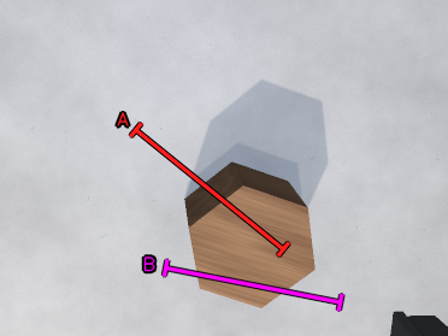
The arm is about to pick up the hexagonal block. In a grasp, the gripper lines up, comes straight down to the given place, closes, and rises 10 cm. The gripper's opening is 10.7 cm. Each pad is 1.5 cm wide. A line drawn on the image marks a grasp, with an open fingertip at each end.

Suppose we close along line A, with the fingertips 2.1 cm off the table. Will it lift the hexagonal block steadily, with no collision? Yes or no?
No
